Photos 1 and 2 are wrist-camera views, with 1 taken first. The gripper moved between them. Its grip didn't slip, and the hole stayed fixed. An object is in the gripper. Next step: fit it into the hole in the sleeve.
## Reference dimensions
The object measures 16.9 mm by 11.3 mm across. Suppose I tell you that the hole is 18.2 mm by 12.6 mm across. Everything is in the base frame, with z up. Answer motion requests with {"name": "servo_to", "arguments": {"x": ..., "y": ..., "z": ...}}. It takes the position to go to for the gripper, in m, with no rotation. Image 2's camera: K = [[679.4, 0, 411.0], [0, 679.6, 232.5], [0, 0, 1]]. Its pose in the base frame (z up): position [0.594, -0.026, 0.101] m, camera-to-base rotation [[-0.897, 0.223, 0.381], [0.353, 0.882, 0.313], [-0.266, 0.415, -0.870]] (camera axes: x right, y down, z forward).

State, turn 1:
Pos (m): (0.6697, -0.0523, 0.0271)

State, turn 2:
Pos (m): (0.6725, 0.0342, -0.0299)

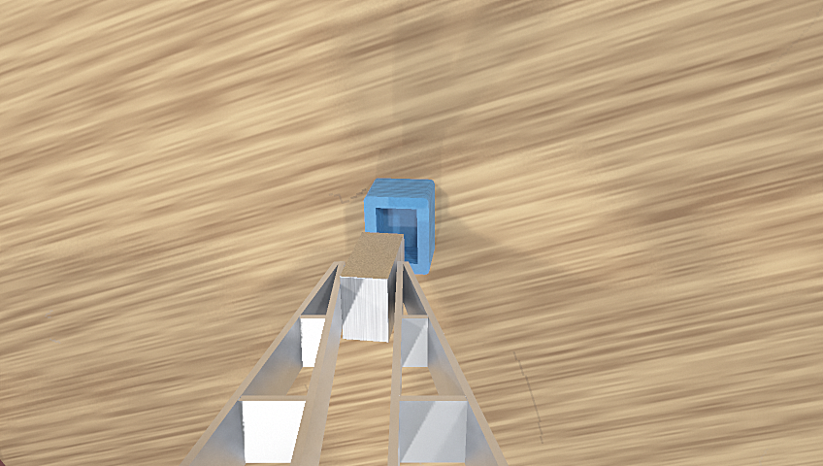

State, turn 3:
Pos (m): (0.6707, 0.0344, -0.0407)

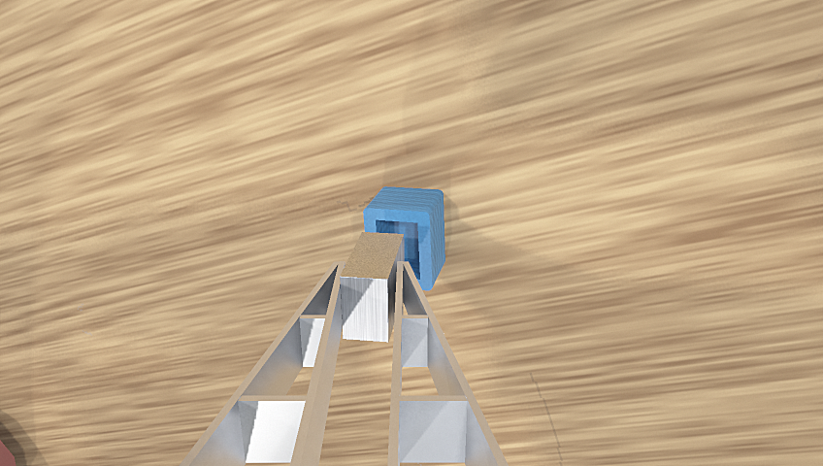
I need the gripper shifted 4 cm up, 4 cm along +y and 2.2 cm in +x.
{"name": "servo_to", "arguments": {"x": 0.6927, "y": 0.0744, "z": -0.0007}}
